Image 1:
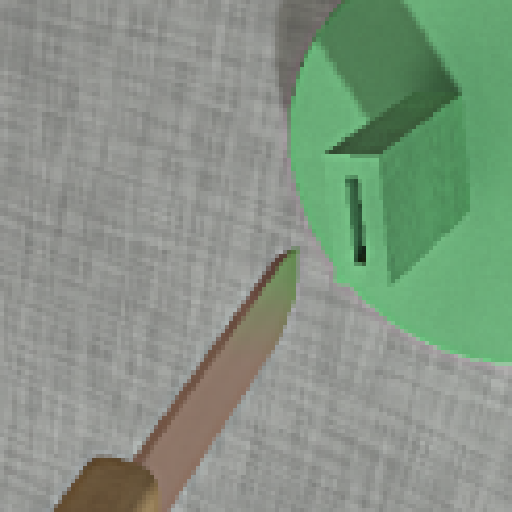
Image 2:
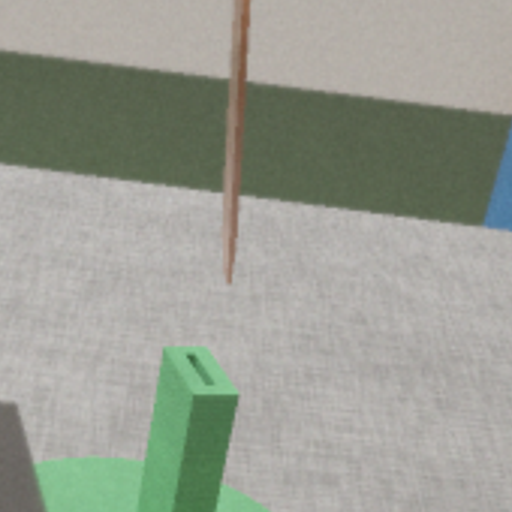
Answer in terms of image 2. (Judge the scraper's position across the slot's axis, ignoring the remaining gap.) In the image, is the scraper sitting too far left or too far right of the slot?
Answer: Right

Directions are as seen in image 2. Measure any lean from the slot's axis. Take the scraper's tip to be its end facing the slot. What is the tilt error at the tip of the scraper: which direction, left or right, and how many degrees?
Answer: Right, 7°

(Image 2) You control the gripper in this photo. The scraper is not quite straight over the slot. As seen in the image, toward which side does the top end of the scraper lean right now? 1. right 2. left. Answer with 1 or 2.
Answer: 2

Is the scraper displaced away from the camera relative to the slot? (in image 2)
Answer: Yes

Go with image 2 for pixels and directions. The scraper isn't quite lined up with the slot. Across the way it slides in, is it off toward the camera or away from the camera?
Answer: away

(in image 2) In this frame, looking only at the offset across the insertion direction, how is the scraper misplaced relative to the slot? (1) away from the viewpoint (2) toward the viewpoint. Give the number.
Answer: 1

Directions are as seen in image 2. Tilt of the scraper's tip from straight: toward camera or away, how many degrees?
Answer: Toward, 5°

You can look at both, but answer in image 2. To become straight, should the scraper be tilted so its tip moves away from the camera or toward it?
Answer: It should be tilted so its tip moves away from the camera.

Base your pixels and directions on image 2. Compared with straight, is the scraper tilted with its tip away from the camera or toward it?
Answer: It's tilted with its tip toward the camera.
